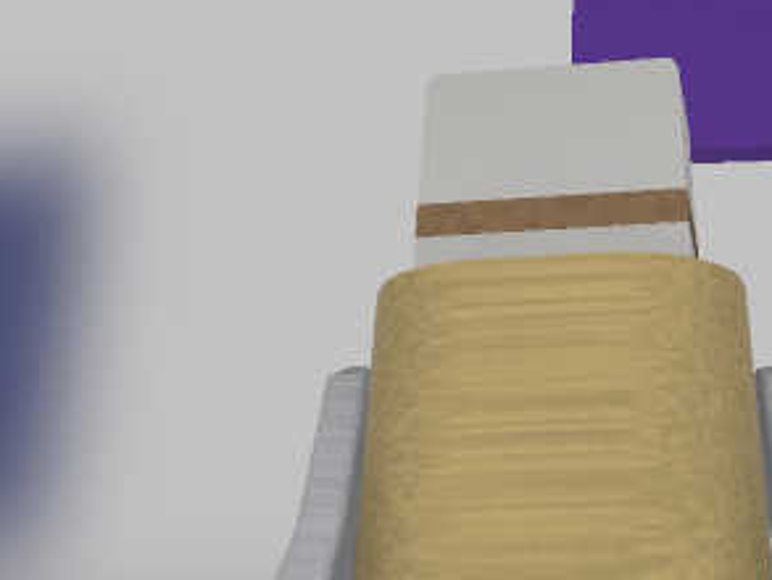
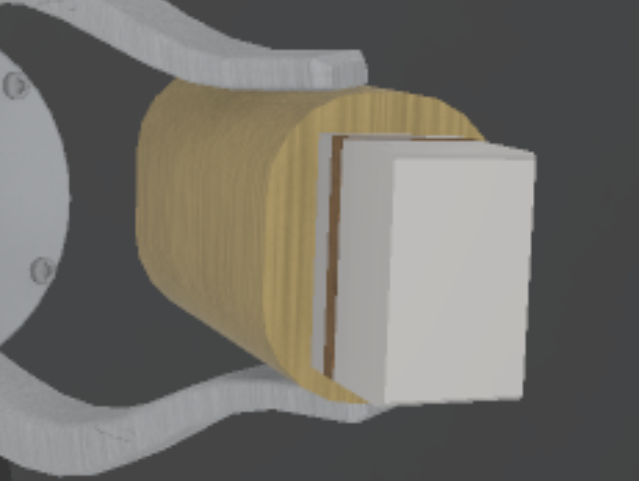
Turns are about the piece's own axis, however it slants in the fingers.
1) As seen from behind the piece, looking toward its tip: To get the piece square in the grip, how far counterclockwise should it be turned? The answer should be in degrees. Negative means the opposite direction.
-9
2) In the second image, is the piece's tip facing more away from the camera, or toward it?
Toward
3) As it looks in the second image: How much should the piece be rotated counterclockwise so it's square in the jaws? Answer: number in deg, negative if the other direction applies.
9
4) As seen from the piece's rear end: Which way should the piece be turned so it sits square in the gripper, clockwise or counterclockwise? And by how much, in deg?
Clockwise, 9 degrees
